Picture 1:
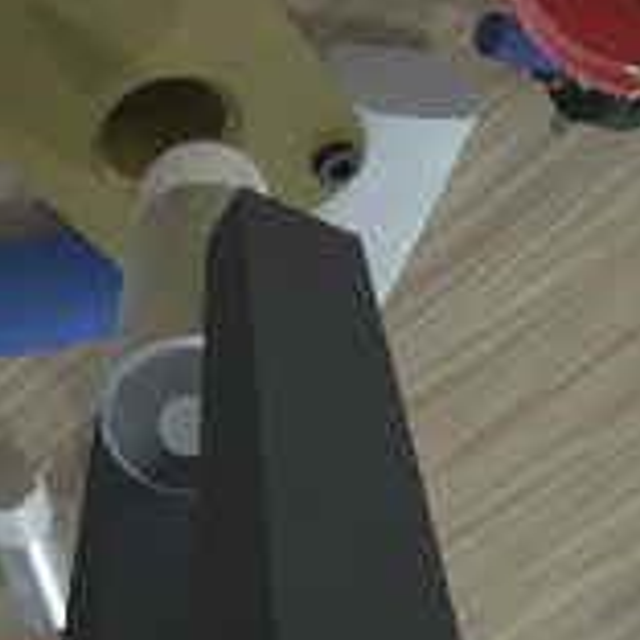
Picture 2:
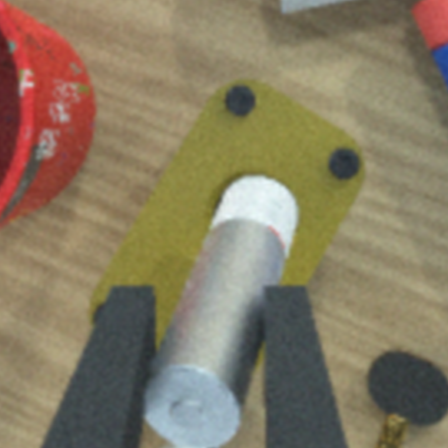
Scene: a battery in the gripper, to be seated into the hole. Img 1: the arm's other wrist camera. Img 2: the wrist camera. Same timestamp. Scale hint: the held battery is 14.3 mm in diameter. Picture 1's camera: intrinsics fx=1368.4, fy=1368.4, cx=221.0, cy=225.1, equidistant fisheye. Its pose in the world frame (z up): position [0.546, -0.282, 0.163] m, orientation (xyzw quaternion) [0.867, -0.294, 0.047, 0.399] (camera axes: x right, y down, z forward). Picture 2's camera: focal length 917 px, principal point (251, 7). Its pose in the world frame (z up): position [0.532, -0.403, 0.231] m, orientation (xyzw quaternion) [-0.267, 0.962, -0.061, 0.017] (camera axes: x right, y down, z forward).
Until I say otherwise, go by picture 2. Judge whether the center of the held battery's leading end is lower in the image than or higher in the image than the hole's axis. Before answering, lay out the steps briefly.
Tip at (259, 209), hole at (251, 219)
Gap along the axis ≈ 8.4 mm
Pushed straight in, it lands at (259, 205)
Its miss has a component of 13.8 px up in the image
Scale that way ≈ 5.24 px/mm
Offset = 13.8 / 5.24 = 2.6 mm
Answer: Higher
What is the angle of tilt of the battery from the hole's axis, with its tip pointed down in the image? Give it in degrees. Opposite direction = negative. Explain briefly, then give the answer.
Tip at (259, 209)
50 mm back along its center line: (189, 409)
If it were straight, that would be at (263, 245)
The difference has a component of 175.3 px down in the image
At about 7.75 px/mm, that's 175.3 / 7.75 = 22.6 mm
Its back end leans asin(22.6 / 50) = 27° that way, so its tip points up in the image
Answer: -27
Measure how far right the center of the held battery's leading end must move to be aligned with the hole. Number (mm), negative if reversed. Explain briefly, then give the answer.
Tip at (259, 209), hole at (251, 219)
Gap along the axis ≈ 8.4 mm
Pushed straight in, it lands at (259, 205)
Its miss has a component of 7.8 px right
Scale that way ≈ 5.13 px/mm
Offset = 7.8 / 5.13 = 1.5 mm
Answer: -1.5
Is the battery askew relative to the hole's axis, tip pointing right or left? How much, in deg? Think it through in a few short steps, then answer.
Tip at (259, 209)
50 mm back along its center line: (189, 409)
If it were straight, that would be at (263, 245)
The difference has a component of 74.9 px left
At about 7.48 px/mm, that's 74.9 / 7.48 = 10.0 mm
Its back end leans asin(10.0 / 50) = 12° that way, so its tip points right
Answer: 12° right
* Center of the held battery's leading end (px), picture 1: (203, 201)
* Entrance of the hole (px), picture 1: (167, 139)
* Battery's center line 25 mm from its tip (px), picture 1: (198, 292)
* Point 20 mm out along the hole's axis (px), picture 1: (223, 258)
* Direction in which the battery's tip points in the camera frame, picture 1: [0.01, -0.36, 0.93]
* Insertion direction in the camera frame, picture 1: [-0.32, -0.66, 0.68]
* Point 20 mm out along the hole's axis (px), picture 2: (251, 231)
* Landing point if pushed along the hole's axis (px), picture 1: (181, 153)
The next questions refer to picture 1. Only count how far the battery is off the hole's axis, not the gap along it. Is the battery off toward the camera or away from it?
away
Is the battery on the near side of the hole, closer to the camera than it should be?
No
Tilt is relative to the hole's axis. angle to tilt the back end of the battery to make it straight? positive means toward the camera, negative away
-28°
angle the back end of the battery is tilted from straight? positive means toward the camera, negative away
+28°
